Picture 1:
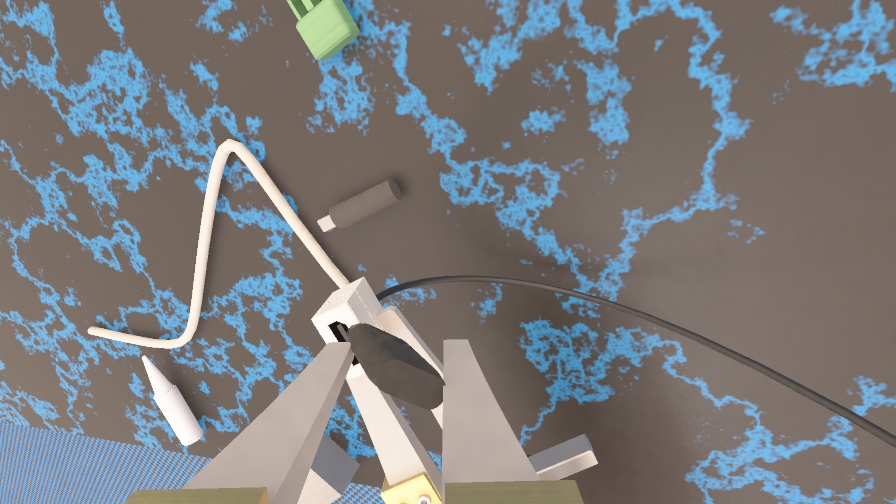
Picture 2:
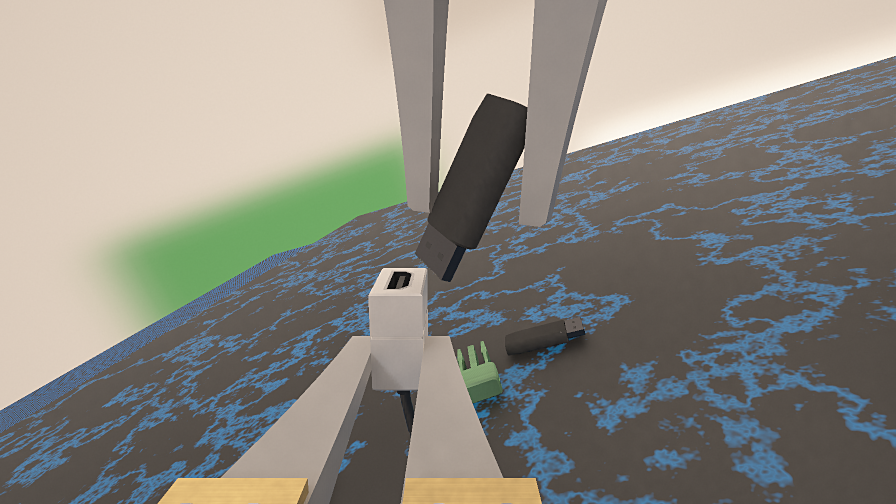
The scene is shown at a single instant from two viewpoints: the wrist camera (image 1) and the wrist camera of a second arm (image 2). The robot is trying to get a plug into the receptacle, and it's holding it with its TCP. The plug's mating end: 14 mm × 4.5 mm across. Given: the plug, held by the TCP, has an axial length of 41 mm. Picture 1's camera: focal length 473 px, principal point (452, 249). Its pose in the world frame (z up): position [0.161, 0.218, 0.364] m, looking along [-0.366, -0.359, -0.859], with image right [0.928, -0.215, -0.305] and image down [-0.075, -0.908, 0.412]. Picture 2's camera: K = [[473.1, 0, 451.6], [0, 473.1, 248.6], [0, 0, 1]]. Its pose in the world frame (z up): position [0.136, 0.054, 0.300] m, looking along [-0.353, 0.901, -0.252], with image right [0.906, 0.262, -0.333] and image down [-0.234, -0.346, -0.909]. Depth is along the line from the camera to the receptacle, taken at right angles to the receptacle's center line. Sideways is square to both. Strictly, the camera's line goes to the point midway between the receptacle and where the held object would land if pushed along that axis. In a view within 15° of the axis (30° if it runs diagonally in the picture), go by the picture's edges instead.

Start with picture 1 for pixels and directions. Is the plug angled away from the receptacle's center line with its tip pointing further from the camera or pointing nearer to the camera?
Further

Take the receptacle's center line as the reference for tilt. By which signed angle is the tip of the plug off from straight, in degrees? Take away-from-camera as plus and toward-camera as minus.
+20.0°

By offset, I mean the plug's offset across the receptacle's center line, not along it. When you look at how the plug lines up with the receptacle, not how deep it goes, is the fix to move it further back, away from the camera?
Yes

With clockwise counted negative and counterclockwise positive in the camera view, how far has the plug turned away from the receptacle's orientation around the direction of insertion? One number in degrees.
+32.3°

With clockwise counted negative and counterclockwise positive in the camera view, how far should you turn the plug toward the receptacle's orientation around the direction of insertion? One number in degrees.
-32.3°
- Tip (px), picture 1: (372, 337)
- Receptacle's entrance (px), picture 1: (348, 342)
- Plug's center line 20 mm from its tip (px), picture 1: (388, 356)
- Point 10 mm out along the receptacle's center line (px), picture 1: (338, 359)
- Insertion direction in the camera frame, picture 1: [0.03, -0.25, 0.97]
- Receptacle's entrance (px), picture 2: (400, 279)
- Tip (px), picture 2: (434, 268)
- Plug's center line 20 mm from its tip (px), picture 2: (469, 192)
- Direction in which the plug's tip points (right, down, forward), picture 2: [-0.41, 0.88, 0.22]
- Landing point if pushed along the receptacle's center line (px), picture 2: (434, 280)
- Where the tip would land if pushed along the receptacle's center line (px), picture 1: (374, 332)
